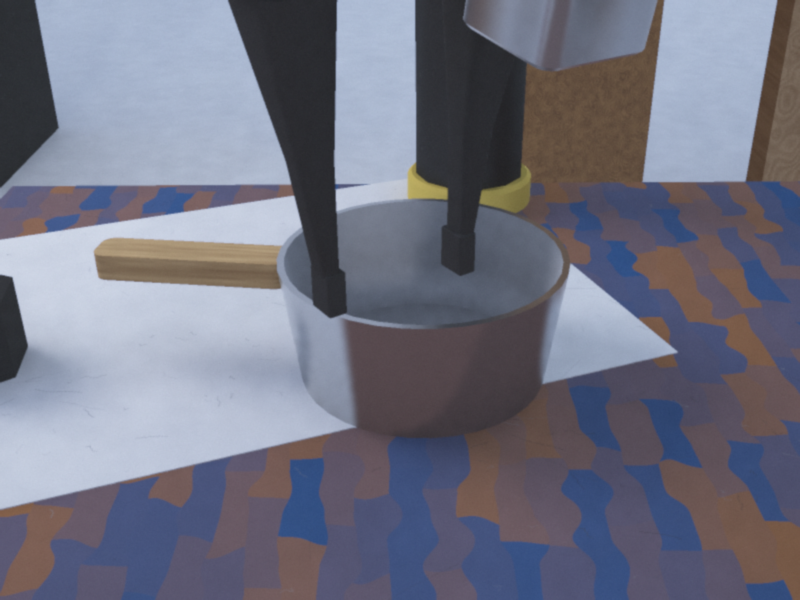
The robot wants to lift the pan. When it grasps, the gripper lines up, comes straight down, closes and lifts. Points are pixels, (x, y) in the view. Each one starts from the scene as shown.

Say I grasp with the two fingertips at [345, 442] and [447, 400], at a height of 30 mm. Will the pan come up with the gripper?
No.

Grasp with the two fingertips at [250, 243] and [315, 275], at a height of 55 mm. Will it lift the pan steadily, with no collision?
No.
